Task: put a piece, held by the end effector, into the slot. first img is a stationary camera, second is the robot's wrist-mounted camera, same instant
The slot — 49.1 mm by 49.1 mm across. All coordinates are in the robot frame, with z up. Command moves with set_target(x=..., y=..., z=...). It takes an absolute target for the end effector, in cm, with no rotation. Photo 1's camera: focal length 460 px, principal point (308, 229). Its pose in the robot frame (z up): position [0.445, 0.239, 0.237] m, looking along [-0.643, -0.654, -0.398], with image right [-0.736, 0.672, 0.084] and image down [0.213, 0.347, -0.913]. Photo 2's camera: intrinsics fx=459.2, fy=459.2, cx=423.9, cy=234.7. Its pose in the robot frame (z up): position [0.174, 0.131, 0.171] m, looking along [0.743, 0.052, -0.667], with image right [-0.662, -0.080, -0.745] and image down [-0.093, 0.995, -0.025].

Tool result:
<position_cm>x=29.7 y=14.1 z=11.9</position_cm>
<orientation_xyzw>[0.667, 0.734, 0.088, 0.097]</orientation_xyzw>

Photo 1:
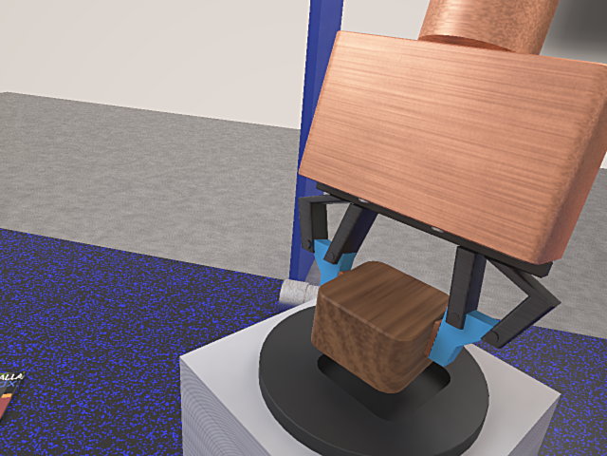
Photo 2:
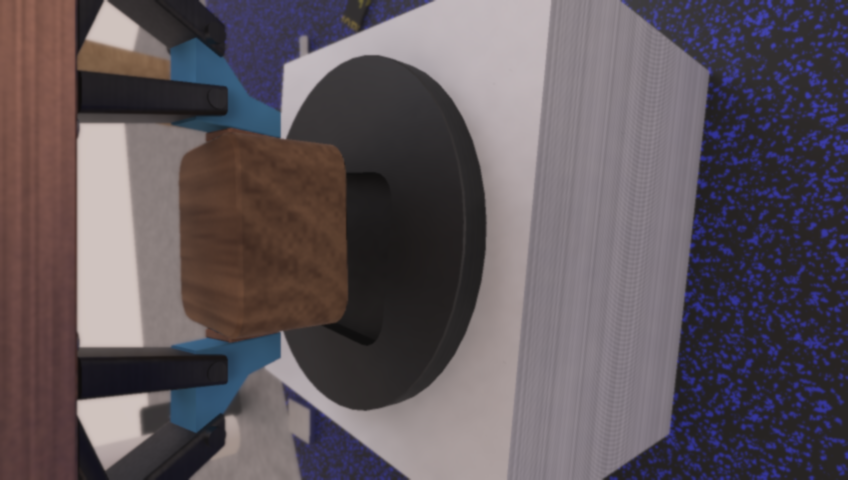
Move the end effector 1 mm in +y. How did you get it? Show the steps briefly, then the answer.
Now at x=29.7 y=14.1 z=11.9
Move by x=0.0 y=0.1 z=0.0
x: 29.7 + 0.0 = 29.7
y: 14.1 + 0.1 = 14.2
z: 11.9 + 0.0 = 11.9
Final answer: set_target(x=29.7, y=14.2, z=11.9)
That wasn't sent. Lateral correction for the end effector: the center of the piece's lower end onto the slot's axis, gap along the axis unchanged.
set_target(x=29.5, y=14.6, z=11.9)
